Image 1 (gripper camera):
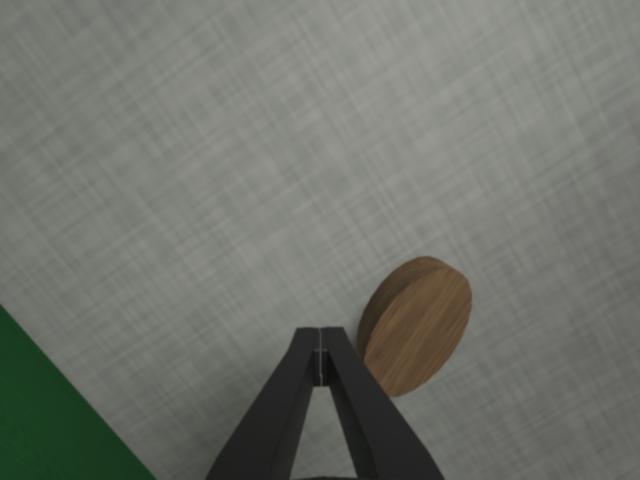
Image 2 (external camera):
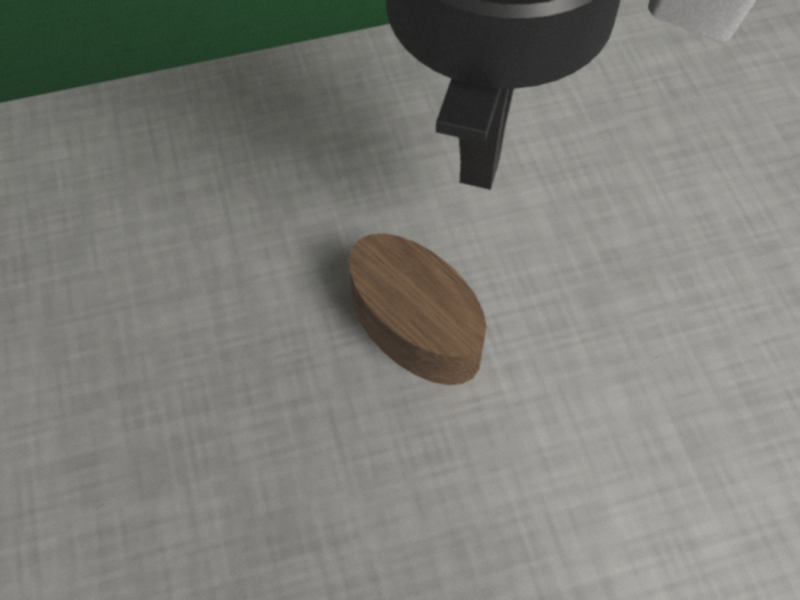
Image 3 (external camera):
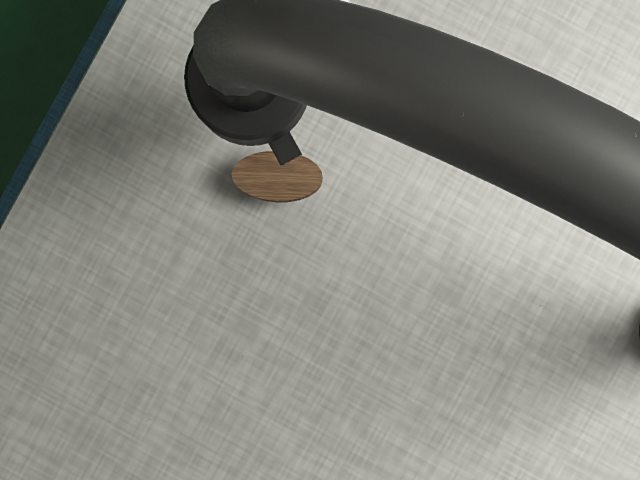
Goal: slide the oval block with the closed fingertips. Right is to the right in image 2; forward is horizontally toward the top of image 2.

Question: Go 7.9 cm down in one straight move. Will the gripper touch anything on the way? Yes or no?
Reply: Yes
